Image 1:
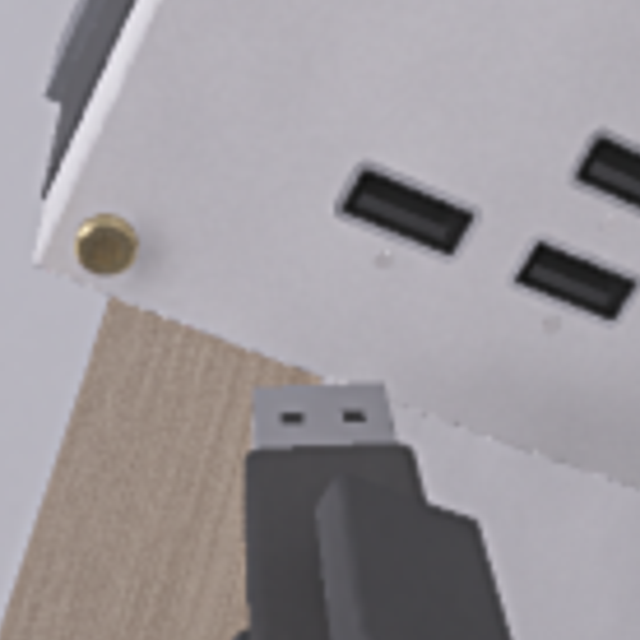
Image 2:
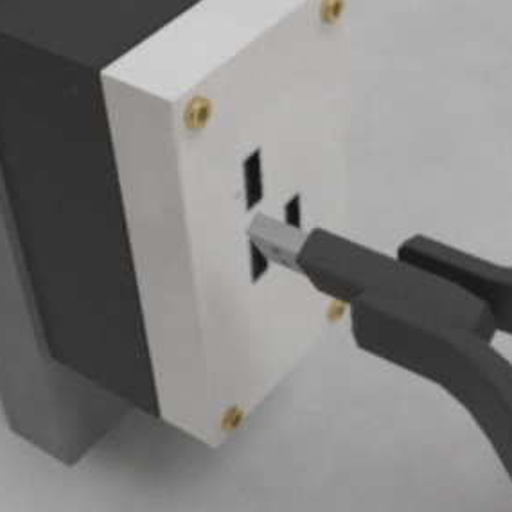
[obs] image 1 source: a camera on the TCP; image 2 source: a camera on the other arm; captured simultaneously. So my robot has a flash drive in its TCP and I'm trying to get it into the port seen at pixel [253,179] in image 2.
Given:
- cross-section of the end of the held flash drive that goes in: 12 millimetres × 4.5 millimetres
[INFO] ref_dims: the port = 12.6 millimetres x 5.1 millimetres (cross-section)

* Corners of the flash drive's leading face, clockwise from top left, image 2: (256, 210), (278, 239), (266, 259), (244, 231)
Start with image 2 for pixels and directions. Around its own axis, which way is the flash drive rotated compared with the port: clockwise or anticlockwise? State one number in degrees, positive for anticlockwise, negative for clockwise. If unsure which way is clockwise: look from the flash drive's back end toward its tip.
26
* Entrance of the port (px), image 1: (408, 212)
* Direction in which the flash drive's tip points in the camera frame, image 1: [0.00, -0.30, 0.95]
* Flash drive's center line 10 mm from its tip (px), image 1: (326, 466)
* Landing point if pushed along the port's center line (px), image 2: (202, 208)
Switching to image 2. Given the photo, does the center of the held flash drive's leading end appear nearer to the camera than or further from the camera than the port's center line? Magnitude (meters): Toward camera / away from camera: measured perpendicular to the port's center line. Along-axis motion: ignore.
0.013 m nearer
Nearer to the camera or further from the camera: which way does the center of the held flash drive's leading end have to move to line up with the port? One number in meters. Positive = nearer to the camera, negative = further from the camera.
-0.013
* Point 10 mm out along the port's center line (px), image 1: (426, 258)
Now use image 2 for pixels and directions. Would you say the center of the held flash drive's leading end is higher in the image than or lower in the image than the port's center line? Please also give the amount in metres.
0.009 m lower
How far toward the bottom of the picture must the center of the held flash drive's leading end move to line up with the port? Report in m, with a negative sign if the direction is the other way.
-0.009
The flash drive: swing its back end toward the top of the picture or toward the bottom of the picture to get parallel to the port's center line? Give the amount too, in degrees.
1° down
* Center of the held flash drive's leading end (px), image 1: (318, 404)
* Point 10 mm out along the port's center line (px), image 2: (294, 197)
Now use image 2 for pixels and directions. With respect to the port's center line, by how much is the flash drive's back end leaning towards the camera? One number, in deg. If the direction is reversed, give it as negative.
1
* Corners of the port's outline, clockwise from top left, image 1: (363, 166), (476, 213), (452, 257), (339, 211)
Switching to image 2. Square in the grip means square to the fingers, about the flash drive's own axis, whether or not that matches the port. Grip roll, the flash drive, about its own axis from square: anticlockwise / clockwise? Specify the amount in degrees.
26° anticlockwise
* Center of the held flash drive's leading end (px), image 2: (261, 235)
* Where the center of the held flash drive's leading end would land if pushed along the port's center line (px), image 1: (303, 329)
